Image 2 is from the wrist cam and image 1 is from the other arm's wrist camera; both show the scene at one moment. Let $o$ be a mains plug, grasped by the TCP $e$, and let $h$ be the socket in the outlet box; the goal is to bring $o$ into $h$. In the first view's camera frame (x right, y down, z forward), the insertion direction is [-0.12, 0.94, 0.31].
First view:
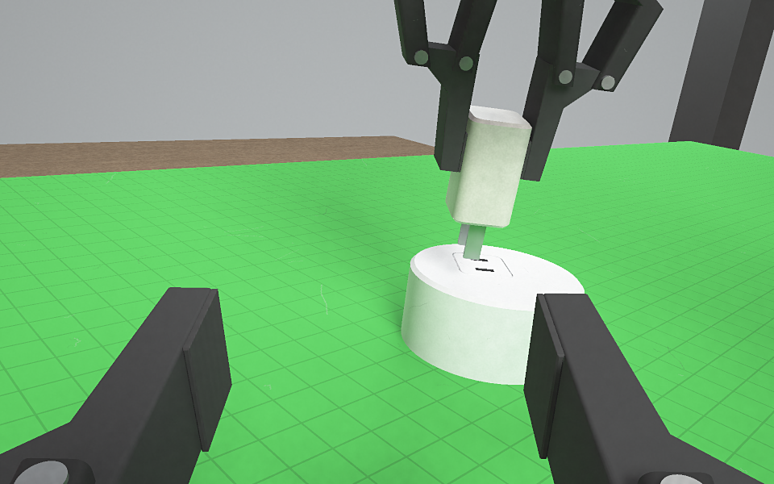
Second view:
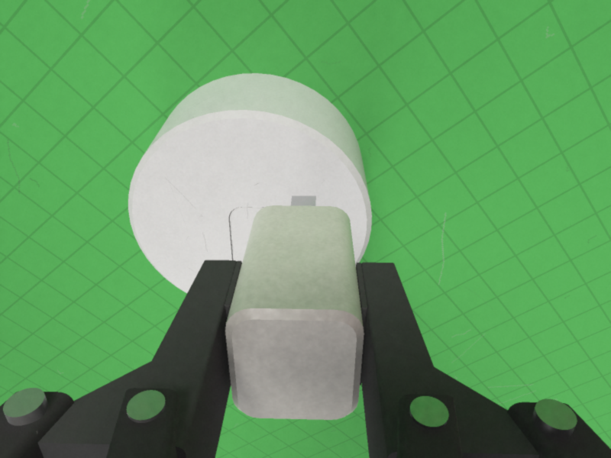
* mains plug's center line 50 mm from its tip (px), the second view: [295, 351]
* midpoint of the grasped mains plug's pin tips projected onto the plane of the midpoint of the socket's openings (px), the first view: [463, 277]
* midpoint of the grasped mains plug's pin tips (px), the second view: [303, 219]
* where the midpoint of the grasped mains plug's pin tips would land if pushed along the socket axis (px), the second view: [304, 198]
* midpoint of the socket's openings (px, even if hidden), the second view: [267, 246]
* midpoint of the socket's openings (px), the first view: [481, 264]
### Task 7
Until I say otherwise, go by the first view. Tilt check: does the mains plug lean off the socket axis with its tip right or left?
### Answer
left
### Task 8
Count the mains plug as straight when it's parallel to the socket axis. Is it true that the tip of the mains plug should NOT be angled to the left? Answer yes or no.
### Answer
yes
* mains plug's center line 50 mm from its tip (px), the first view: [493, 128]
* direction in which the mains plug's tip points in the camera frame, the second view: [0.03, -0.48, 0.88]
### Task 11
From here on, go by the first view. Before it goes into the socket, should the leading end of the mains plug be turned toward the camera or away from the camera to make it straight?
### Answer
toward
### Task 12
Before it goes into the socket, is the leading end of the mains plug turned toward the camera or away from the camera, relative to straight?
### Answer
away
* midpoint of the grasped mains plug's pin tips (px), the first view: [467, 251]
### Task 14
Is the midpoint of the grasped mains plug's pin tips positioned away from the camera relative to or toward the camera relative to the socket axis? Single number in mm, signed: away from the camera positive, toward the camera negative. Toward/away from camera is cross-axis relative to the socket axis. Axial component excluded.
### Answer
-19.6
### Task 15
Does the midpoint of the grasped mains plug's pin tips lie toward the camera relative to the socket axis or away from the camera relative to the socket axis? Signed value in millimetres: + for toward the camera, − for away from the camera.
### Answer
+19.6
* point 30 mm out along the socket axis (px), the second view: [258, 316]
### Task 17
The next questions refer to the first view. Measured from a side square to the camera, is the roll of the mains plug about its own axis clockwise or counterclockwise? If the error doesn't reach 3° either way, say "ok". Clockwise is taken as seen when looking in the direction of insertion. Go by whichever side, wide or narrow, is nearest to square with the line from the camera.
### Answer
counterclockwise
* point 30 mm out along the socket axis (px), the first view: [493, 197]
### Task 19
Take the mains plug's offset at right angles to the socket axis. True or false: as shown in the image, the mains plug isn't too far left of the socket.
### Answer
False
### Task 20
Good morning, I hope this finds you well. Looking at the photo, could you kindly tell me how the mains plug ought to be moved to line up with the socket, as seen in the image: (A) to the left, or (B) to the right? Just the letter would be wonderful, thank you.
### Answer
B
